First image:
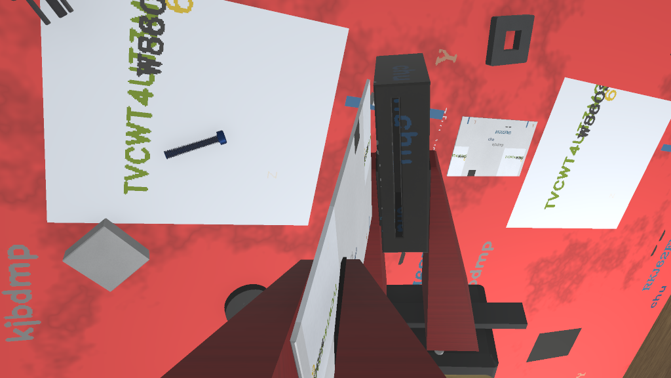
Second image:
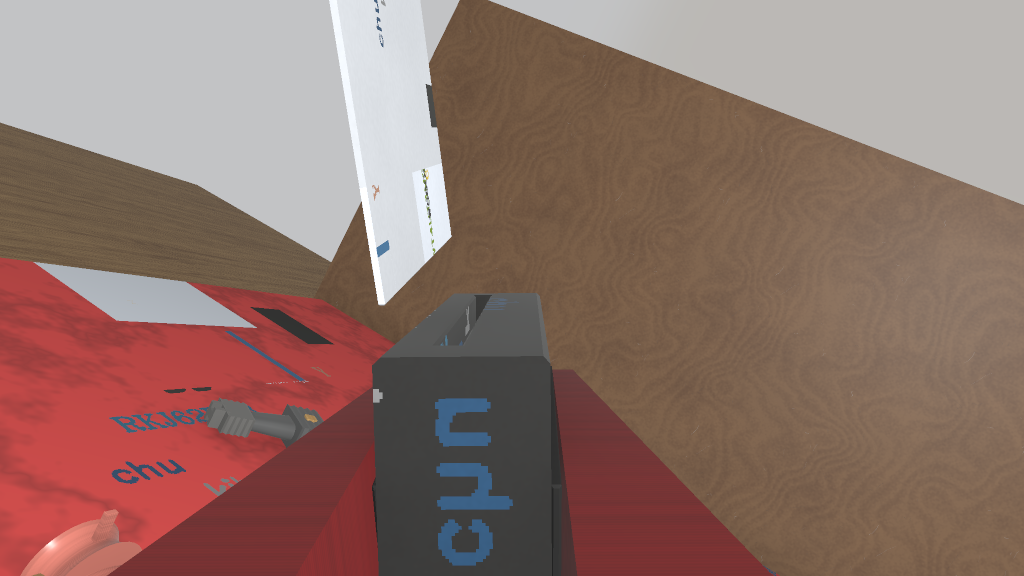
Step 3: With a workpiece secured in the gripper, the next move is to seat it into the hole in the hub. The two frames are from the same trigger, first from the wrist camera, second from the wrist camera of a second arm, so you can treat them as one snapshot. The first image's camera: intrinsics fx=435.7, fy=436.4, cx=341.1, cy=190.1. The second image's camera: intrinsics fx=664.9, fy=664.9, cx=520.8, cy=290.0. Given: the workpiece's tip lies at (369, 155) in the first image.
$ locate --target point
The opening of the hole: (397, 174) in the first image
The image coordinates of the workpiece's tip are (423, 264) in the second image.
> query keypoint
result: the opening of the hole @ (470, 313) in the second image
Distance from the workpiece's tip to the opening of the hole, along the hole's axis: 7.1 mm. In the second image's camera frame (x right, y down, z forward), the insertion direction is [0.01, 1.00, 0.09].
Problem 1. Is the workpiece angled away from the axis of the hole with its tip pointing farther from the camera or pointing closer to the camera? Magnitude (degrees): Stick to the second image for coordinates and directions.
farther, 8°

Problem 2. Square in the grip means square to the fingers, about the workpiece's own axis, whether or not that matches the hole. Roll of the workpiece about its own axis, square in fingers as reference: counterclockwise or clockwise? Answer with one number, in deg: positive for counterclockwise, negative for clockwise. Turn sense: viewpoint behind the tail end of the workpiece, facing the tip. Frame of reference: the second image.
+1

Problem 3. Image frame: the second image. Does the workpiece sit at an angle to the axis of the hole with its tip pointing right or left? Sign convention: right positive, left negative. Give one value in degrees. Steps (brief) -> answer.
Tip at (423, 264)
30 mm back along its center line: (397, 80)
If it were straight, that would be at (419, 83)
The difference has a component of 20.6 px left
At about 6.21 px/mm, that's 20.6 / 6.21 = 3.3 mm
Its tail end leans asin(3.3 / 30) = 6° that way, so its tip points right
So: +6

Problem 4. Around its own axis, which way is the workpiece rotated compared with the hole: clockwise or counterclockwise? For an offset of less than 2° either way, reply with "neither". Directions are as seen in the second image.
clockwise

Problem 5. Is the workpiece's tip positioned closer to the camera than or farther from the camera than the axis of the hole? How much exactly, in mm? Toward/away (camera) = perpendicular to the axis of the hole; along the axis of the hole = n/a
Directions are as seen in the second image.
farther, 12.4 mm

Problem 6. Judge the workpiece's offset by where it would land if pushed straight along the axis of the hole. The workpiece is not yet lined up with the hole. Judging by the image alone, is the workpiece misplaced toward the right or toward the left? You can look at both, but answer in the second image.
Toward the left
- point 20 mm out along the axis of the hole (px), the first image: (398, 204)
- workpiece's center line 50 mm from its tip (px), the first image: (344, 271)
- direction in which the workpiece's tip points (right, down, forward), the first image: [0.17, -0.63, 0.76]
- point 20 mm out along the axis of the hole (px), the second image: (468, 182)
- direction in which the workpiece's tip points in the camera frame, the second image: [0.11, 0.97, 0.23]
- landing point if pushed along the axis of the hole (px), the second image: (424, 305)
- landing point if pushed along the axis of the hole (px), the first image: (370, 146)
